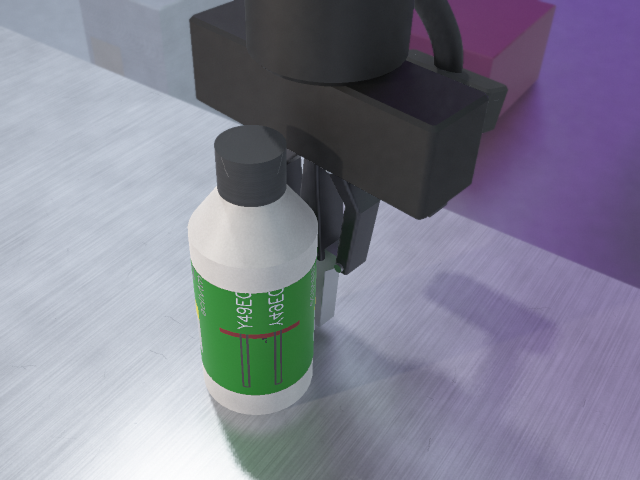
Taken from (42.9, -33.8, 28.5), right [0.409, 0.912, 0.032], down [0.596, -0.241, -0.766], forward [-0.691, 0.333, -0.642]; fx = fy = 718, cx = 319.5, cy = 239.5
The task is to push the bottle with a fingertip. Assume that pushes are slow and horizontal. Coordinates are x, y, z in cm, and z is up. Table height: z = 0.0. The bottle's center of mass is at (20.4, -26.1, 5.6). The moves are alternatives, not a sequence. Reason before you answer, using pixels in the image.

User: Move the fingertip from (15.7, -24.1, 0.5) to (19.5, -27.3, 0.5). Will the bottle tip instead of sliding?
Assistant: Center of mass: (255, 289)
Path: (262, 292) to (229, 358)
The push is 0.5 cm up, and the edge of the base is 2.7 cm past the center of mass.
Tipping takes table friction over about 5.4, and most tables have less.
Answer: No.

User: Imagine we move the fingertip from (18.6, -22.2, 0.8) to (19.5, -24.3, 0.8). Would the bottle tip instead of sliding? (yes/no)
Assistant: Center of mass: (255, 289)
Path: (316, 314) to (285, 337)
The push is 0.8 cm up, and the edge of the base is 2.7 cm past the center of mass.
Tipping takes table friction over about 3.4, and most tables have less.
Answer: no
